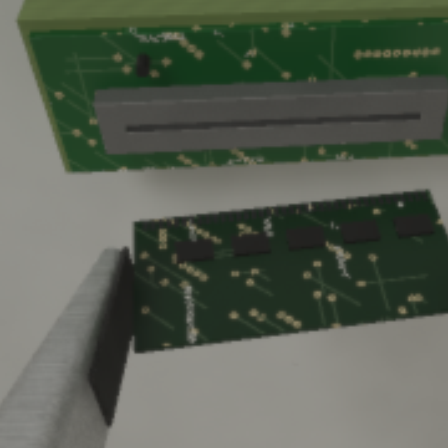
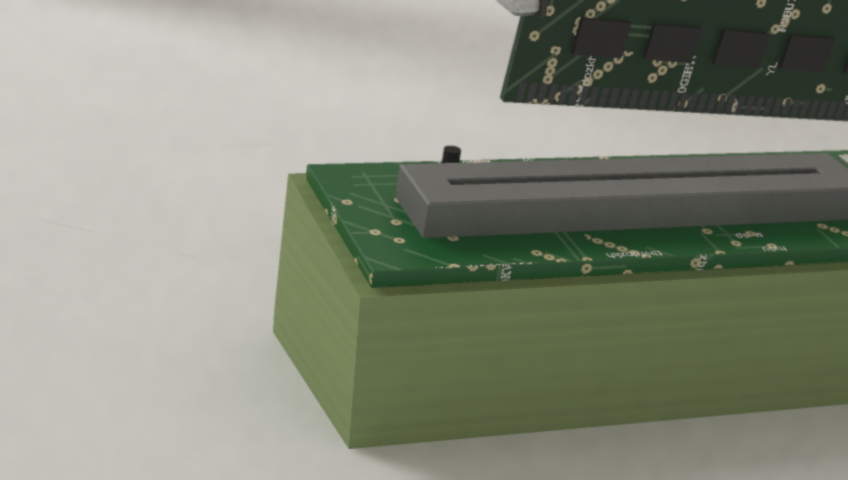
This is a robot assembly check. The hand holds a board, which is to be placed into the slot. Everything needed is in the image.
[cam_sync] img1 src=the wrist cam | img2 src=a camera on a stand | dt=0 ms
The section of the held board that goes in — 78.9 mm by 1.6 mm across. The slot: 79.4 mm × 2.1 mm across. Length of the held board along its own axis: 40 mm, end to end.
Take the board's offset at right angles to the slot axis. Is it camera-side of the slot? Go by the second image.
Yes.

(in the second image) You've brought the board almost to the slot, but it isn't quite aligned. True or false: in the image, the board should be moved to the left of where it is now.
True

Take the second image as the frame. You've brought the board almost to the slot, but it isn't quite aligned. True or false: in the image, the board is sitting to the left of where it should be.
False

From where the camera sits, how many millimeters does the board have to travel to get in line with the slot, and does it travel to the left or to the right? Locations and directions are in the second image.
7.6 mm, to the left

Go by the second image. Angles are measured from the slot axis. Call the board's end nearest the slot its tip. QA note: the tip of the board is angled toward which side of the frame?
Left
